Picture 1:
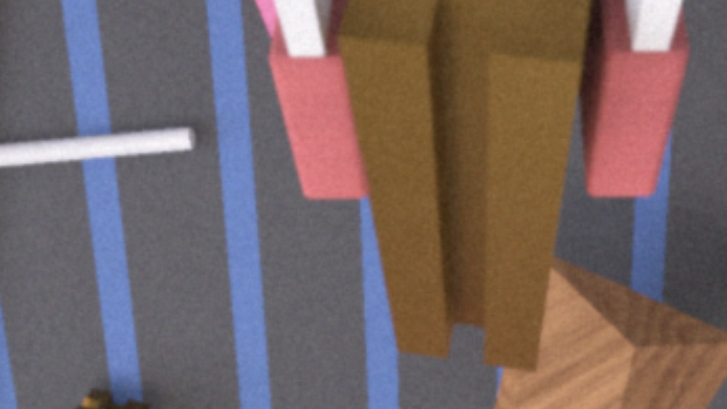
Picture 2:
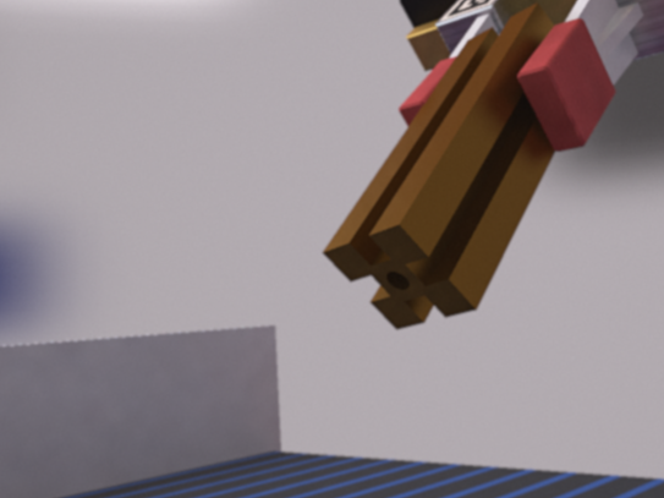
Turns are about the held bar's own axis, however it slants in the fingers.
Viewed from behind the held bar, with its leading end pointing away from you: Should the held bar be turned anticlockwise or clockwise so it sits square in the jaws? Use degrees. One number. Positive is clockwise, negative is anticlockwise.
-9
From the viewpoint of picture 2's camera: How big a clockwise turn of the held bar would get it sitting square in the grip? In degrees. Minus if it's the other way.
9
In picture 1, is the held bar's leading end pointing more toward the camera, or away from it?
away
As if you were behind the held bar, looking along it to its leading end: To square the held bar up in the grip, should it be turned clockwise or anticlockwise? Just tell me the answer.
anticlockwise
